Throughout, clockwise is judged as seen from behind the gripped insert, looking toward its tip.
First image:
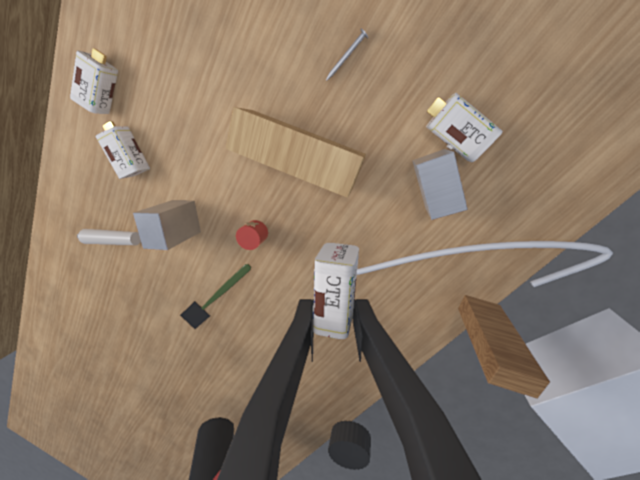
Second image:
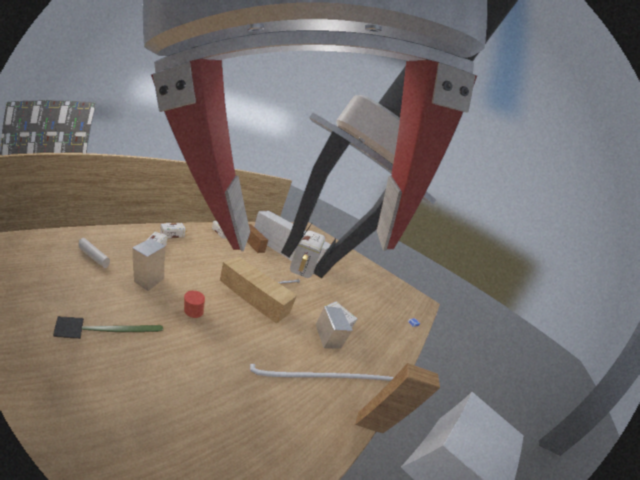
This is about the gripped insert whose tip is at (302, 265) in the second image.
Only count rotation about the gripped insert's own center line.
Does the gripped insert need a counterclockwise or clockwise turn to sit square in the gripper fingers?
counterclockwise

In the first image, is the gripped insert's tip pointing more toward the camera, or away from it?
away
